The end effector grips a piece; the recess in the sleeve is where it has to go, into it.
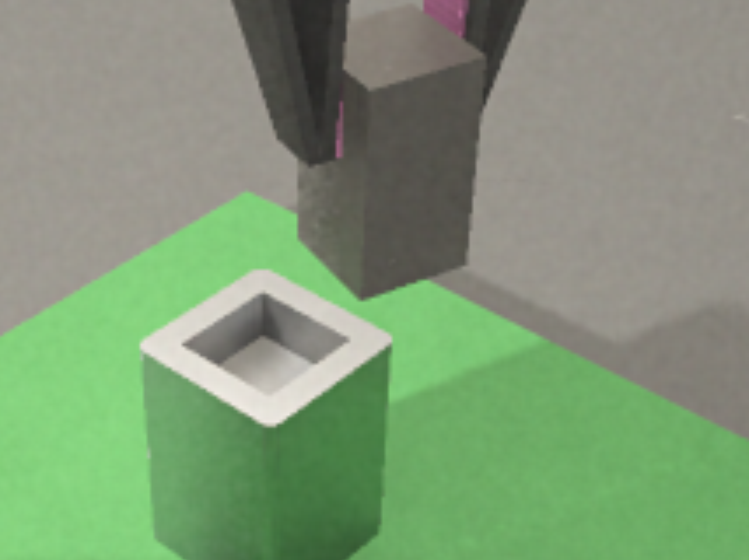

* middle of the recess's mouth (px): (265, 342)
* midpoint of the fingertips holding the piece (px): (380, 126)
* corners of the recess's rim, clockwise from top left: (180, 344), (262, 291), (351, 339), (269, 397)
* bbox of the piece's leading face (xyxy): [297, 206, 466, 301]
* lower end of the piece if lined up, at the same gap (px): (265, 205)
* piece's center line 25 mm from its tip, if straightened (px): (391, 55)
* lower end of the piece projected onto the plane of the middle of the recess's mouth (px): (373, 391)

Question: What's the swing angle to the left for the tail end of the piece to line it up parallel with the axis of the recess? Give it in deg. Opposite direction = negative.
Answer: 0.0

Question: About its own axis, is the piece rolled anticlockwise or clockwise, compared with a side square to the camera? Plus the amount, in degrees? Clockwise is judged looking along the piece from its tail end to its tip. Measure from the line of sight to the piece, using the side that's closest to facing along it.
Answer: anticlockwise, 34.0°

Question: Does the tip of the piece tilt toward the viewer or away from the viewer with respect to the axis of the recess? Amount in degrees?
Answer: 0.0°

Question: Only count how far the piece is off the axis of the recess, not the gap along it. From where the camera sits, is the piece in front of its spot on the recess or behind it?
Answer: in front

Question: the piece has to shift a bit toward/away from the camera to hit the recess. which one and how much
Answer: away, 9.4 mm

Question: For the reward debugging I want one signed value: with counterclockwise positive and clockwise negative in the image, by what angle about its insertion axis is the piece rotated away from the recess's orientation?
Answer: -18.2°

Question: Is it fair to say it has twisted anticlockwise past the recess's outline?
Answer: No
